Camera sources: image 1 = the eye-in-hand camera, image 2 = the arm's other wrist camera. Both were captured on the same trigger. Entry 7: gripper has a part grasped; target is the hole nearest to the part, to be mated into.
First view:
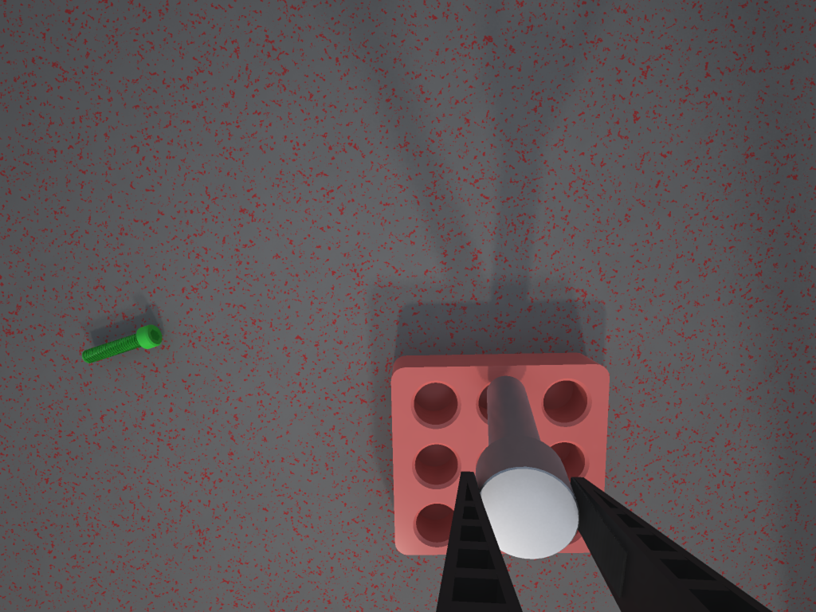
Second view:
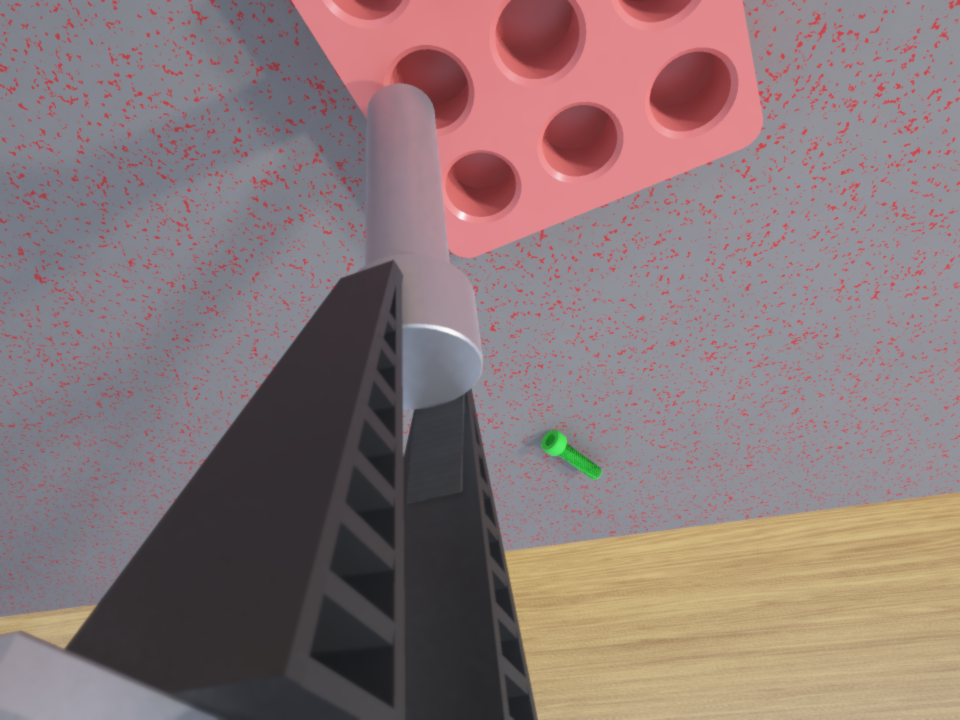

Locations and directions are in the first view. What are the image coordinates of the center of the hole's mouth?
[501, 403]

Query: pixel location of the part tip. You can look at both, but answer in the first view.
[506, 394]

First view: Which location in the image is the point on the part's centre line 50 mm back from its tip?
[512, 432]

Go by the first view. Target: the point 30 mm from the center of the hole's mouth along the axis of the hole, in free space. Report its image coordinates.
[513, 423]

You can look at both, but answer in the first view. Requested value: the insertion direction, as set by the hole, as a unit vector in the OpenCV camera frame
[0.01, -0.13, 0.99]

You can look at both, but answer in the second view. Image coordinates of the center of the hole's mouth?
[428, 93]

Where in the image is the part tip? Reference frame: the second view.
[401, 115]

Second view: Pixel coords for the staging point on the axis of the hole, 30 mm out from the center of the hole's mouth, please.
[423, 131]

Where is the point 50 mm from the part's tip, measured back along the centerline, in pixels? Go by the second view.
[405, 209]

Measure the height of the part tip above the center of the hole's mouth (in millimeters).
10 mm

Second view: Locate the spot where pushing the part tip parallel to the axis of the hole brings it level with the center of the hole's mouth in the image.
[403, 103]

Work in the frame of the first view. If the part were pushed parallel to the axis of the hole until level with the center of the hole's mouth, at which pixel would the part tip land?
[502, 388]

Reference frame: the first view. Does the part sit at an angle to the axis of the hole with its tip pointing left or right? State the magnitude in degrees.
Right, 10.1°

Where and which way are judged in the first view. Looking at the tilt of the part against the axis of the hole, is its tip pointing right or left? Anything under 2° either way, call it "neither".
Right

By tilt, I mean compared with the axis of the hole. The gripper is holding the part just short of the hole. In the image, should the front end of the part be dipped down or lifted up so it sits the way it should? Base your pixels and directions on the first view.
down

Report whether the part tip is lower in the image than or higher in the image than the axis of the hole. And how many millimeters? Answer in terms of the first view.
Higher, 10 mm

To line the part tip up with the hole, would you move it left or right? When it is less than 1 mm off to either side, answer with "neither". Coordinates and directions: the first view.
neither
